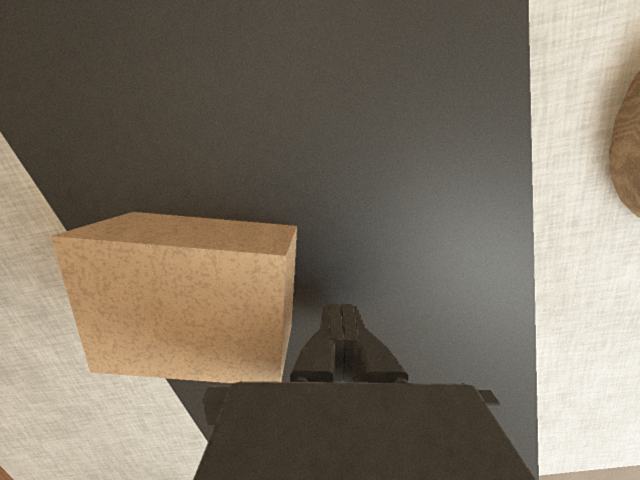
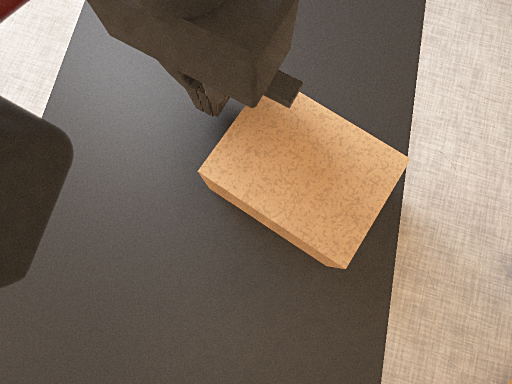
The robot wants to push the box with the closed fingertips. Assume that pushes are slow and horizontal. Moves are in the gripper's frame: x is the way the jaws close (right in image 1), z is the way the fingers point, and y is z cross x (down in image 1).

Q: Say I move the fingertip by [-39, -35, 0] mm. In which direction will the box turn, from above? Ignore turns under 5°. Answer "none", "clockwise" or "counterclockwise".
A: counterclockwise
